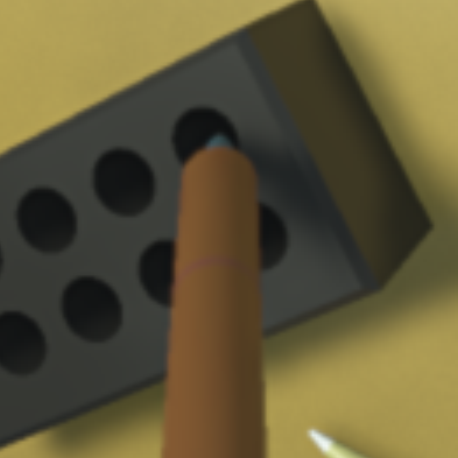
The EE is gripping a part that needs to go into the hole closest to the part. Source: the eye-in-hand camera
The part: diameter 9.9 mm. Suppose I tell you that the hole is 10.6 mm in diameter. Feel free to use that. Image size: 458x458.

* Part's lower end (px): (220, 135)
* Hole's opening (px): (205, 142)
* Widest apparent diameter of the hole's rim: 73 px
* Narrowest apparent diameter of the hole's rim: 65 px
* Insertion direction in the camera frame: [0.38, -0.15, 0.91]
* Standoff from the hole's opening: 2.6 mm
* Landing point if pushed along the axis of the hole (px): (226, 131)
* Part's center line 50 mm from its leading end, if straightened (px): (48, 244)

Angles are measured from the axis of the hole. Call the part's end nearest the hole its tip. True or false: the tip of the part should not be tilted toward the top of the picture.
True

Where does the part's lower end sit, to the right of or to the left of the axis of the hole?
Right

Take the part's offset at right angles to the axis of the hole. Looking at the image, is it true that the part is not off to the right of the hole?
No

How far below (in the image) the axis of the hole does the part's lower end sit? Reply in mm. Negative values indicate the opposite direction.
-1.9
